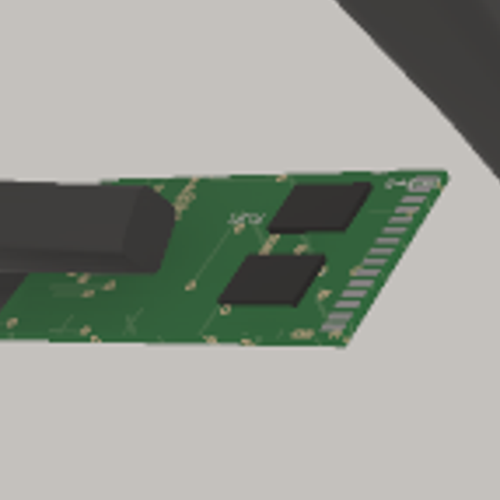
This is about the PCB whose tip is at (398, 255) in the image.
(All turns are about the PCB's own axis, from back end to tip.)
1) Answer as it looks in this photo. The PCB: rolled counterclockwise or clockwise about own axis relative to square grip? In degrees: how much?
18° clockwise
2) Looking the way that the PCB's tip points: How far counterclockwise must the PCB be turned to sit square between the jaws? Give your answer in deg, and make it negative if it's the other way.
-18
